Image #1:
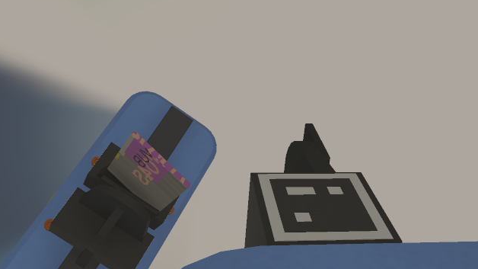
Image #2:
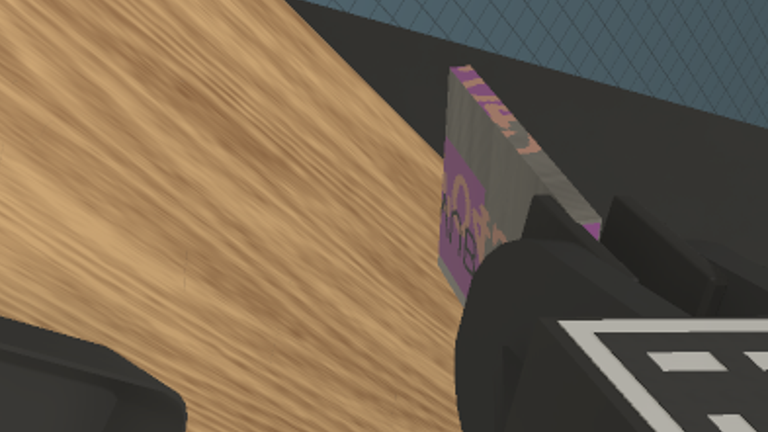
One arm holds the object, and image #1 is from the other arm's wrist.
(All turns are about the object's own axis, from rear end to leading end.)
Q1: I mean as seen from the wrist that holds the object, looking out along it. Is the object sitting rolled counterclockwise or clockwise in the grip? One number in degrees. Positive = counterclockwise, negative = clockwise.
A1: 10
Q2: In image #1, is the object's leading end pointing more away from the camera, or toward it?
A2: toward
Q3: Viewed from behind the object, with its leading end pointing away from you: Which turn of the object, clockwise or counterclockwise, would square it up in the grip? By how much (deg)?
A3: 10° clockwise
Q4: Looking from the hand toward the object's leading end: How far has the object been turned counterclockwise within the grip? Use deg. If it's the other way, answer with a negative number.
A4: 10
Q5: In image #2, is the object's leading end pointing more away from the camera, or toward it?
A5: away
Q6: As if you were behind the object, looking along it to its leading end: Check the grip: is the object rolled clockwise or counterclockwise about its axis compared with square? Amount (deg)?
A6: 10° counterclockwise
